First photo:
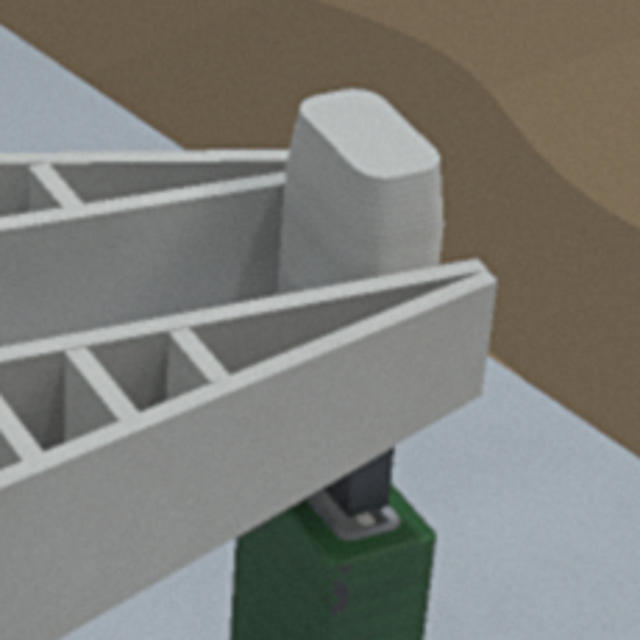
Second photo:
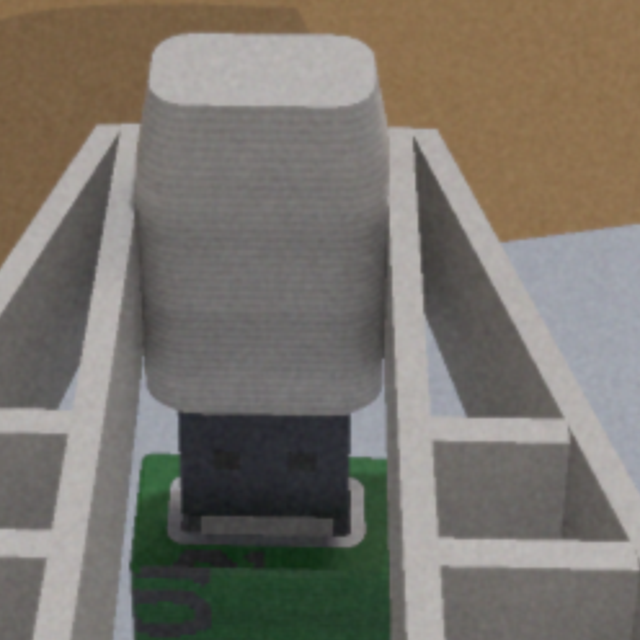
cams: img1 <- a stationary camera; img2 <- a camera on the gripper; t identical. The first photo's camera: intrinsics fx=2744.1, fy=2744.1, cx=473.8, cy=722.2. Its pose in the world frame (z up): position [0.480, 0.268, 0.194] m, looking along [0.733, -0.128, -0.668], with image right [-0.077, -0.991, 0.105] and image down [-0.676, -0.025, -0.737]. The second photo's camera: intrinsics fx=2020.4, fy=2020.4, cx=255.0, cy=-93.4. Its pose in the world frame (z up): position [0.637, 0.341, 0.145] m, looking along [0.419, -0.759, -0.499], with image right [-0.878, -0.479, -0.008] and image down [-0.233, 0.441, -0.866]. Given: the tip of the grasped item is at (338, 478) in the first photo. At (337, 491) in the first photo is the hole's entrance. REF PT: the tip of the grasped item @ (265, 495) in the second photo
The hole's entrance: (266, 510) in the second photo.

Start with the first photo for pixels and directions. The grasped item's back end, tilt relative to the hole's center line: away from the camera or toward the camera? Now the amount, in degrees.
0°

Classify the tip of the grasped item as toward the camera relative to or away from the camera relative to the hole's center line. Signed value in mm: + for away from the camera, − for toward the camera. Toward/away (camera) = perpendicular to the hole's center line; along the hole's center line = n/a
0.0
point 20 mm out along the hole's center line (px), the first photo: (353, 316)
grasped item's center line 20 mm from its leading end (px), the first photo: (354, 301)
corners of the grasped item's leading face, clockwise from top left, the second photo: (184, 471), (348, 474), (348, 521), (180, 517)
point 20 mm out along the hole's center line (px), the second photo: (265, 298)
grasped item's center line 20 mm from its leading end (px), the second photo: (264, 281)
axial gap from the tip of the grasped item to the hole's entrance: 1.5 mm
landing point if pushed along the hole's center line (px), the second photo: (265, 510)
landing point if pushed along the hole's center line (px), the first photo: (337, 491)

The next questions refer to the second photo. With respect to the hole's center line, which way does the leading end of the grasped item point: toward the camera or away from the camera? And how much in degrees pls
0°

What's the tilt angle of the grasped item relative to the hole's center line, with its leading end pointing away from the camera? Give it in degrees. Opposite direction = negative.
0
